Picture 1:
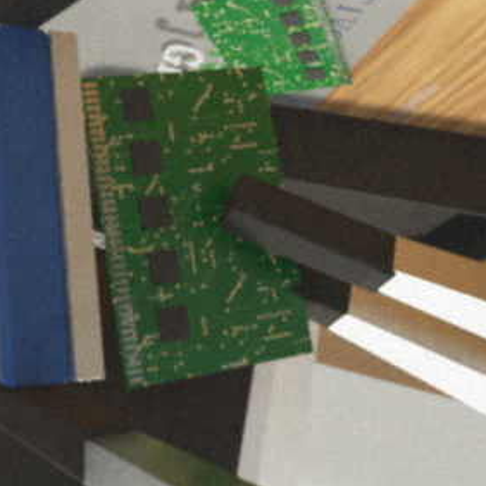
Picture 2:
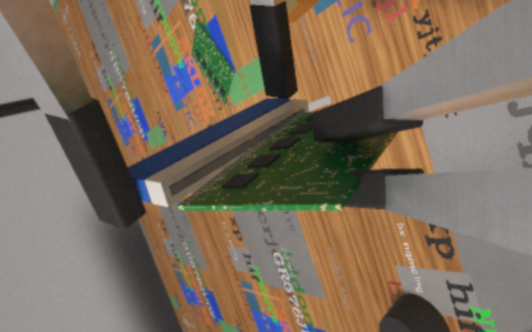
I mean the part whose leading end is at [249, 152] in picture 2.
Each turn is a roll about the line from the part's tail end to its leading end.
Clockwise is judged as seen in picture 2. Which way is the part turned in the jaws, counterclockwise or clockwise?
counterclockwise
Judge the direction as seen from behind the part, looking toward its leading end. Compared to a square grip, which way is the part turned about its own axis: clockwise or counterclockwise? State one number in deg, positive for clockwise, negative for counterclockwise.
-27
